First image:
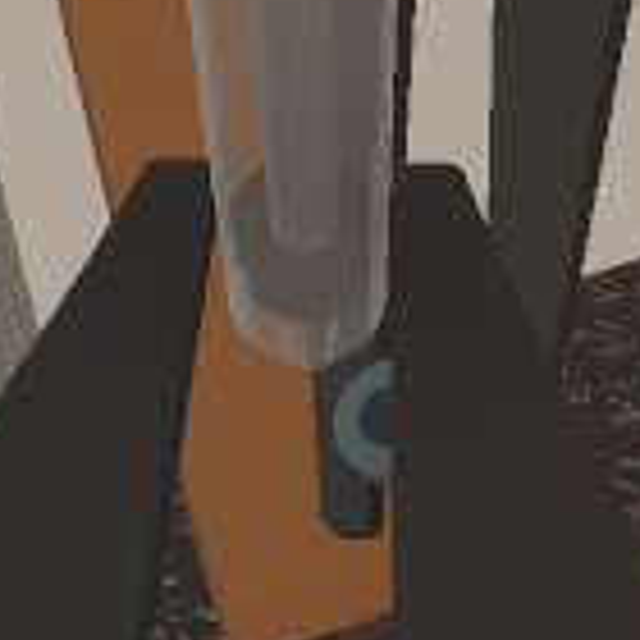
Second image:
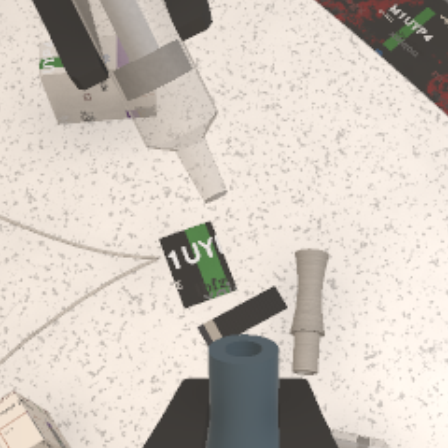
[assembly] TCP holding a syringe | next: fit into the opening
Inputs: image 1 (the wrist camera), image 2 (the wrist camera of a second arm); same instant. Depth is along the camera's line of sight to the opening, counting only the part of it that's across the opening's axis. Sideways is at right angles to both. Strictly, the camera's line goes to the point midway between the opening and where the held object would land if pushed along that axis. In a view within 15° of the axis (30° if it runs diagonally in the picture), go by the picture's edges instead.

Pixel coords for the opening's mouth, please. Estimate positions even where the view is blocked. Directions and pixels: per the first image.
(388, 415)

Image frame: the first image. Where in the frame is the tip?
(310, 348)

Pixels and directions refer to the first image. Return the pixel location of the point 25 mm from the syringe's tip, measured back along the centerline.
(304, 243)

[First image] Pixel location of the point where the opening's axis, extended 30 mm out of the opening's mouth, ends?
(266, 320)

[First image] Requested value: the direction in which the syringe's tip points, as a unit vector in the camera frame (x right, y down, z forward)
[-0.03, 0.56, 0.83]

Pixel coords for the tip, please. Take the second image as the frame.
(216, 196)

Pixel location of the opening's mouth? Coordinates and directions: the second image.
(243, 348)

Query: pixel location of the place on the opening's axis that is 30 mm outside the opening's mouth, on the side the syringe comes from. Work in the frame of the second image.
(242, 198)

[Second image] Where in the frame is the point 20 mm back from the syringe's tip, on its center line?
(168, 100)

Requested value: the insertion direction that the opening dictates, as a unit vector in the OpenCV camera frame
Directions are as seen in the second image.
[0.00, 0.93, 0.36]

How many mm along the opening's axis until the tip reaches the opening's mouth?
29 mm

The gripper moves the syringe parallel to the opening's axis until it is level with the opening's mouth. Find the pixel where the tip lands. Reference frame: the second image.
(219, 341)

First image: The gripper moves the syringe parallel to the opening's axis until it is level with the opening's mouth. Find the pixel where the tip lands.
(427, 440)

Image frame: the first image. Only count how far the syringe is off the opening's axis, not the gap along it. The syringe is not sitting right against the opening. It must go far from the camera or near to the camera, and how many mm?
Far from the camera, by 6 mm.

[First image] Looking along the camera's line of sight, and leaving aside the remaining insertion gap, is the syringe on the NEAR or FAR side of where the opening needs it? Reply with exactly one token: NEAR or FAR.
NEAR

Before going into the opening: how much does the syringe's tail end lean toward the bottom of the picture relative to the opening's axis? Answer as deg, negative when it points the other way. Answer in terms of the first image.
-16.0

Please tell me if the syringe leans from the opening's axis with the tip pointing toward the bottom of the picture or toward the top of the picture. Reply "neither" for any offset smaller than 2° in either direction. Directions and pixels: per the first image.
Down

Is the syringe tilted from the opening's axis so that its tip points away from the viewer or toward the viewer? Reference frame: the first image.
Away

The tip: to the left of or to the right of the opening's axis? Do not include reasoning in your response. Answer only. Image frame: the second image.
Left

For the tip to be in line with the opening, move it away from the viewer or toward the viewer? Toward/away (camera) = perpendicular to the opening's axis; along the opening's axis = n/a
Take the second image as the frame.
Toward

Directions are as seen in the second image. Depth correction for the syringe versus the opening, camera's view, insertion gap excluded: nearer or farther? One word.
nearer
